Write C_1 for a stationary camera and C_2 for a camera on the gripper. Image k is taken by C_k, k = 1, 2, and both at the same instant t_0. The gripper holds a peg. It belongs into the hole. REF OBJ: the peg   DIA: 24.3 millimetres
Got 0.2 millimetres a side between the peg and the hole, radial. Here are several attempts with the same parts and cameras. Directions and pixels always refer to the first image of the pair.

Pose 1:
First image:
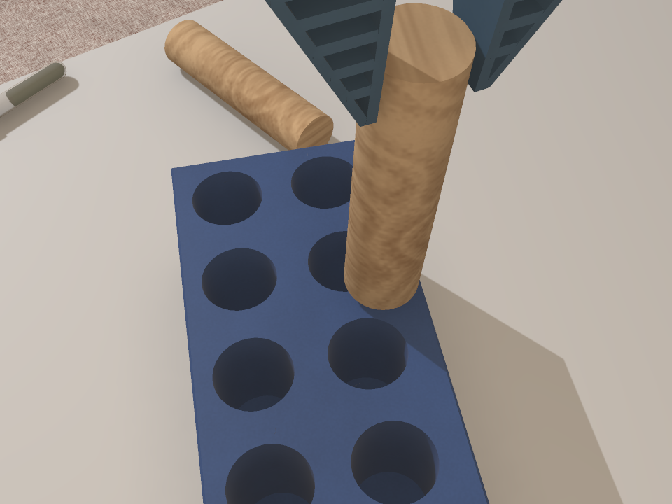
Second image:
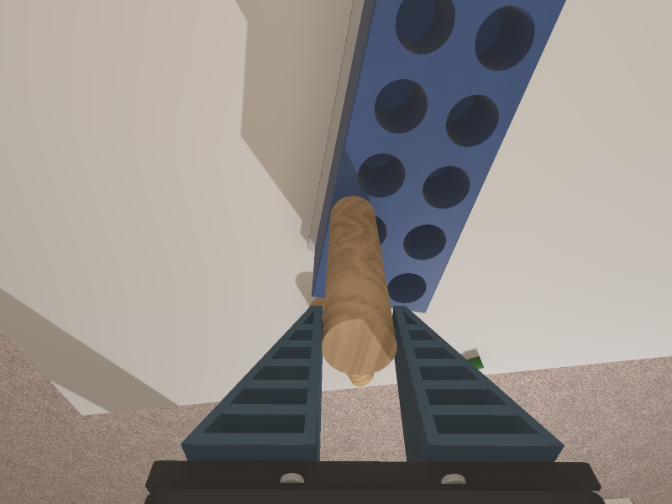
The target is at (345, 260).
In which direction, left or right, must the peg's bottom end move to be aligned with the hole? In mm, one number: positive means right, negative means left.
-12.0
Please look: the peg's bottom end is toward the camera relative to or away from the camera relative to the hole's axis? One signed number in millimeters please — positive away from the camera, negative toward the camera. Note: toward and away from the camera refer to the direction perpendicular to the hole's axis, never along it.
-8.2
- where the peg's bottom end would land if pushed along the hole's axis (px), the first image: (381, 281)
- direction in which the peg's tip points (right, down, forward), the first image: [-0.03, 0.53, 0.85]
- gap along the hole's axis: 2.9 mm

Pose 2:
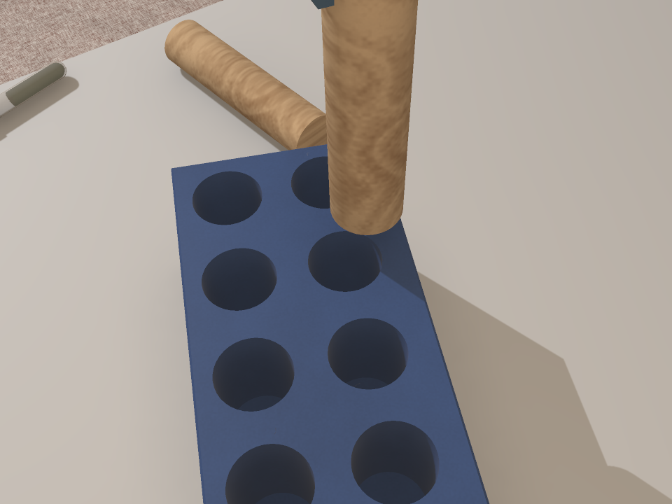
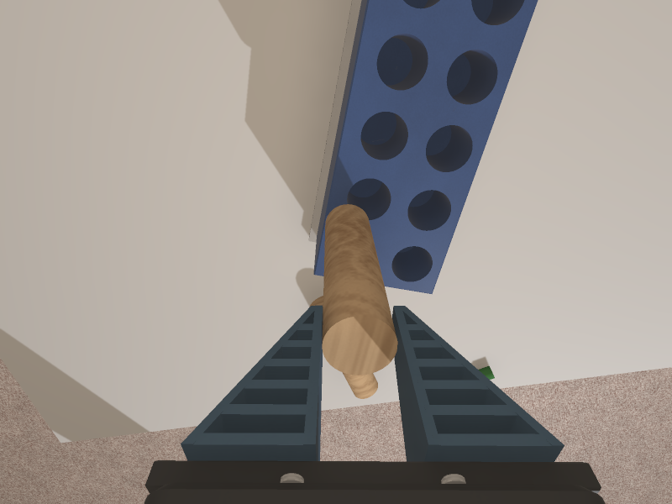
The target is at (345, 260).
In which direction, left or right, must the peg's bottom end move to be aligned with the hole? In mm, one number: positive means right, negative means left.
-7.1
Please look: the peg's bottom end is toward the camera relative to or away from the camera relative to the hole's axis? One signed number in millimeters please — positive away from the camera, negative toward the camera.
15.1
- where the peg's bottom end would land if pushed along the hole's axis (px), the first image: (366, 224)
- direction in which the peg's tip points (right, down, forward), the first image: [0.02, 0.59, 0.81]
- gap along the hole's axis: 10.1 mm

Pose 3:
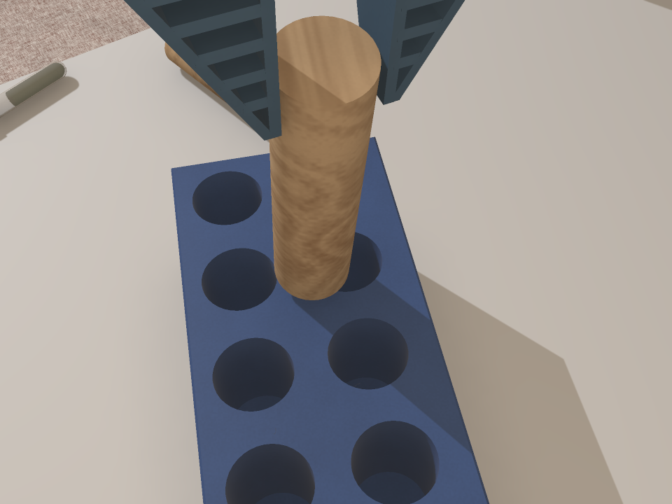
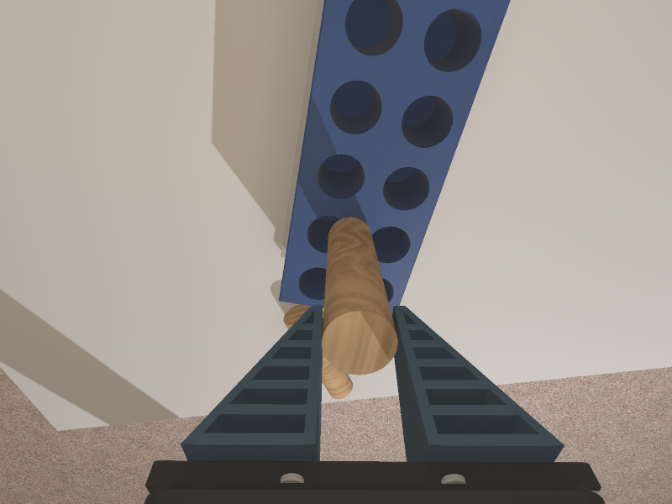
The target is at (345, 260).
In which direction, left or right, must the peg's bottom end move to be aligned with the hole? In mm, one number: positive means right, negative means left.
11.0
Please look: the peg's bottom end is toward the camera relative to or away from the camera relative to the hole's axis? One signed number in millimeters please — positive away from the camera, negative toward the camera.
-4.6
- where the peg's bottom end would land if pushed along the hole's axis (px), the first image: (312, 273)
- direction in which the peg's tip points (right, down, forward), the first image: [-0.05, 0.45, 0.89]
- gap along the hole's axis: 4.4 mm

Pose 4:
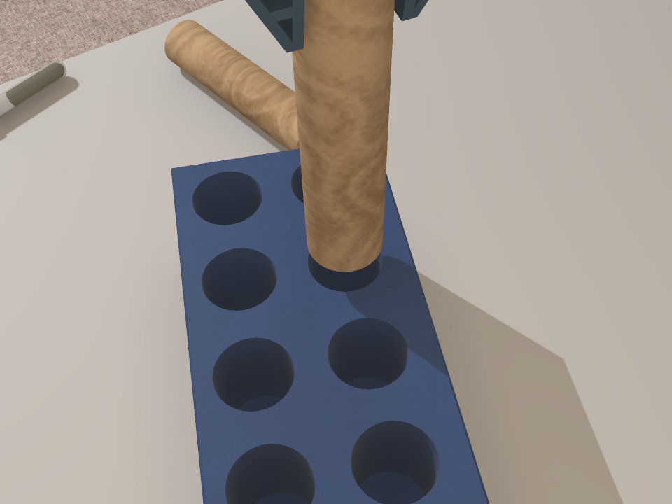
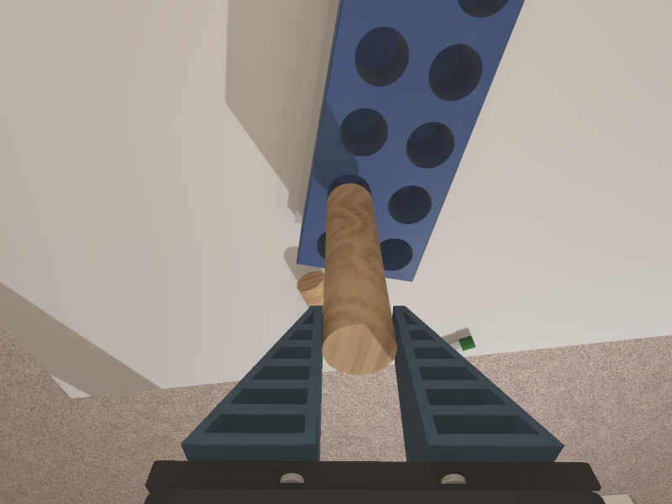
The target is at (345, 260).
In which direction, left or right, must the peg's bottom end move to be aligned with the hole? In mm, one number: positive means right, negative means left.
0.0
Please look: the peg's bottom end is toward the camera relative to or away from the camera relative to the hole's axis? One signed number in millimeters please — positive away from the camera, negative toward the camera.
0.0
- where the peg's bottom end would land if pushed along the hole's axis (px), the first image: (345, 260)
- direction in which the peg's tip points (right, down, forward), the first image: [0.02, 0.59, 0.81]
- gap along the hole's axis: 11.0 mm

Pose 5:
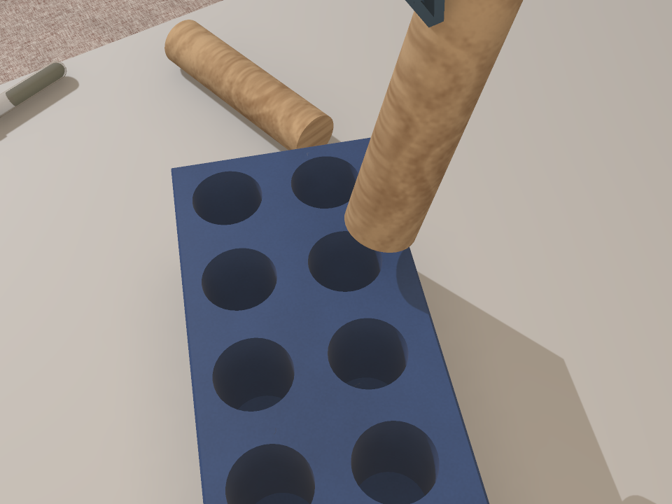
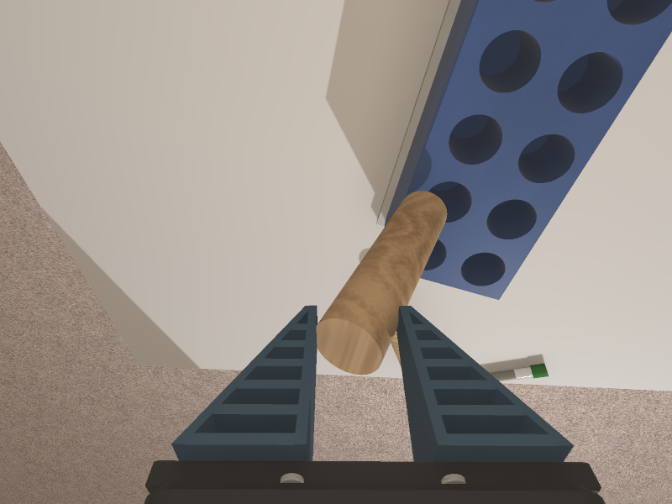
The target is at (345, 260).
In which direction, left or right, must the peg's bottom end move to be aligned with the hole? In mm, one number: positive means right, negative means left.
-11.5
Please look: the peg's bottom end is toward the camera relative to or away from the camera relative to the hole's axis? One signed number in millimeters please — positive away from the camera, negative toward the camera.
6.1
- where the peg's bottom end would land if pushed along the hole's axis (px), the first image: (379, 246)
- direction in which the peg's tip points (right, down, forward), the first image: [-0.23, 0.65, 0.73]
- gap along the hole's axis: 12.1 mm

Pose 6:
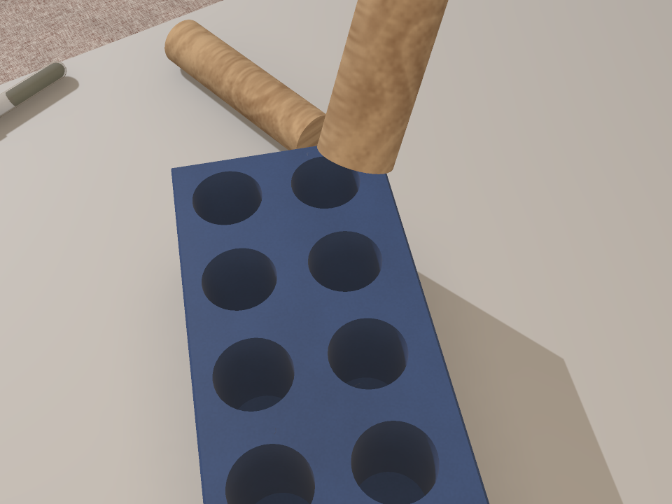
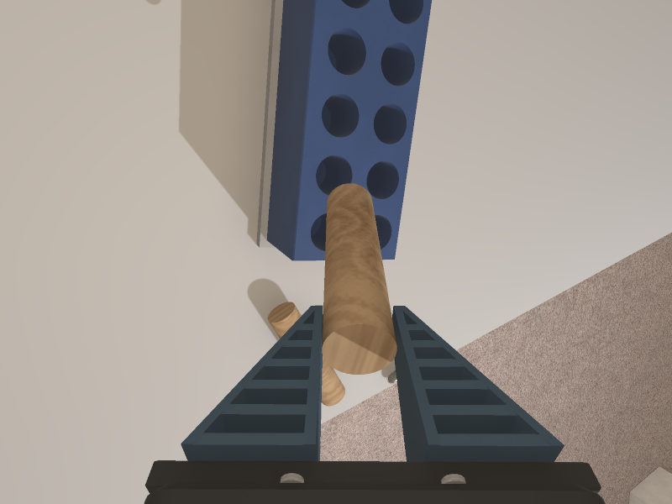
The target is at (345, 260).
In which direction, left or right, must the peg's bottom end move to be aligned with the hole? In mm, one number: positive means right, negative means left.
-3.5
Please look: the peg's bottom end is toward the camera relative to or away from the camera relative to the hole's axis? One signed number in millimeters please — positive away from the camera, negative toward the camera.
13.9
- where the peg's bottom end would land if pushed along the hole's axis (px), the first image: (355, 227)
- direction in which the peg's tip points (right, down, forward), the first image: [-0.27, 0.86, 0.44]
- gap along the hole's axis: 35.4 mm
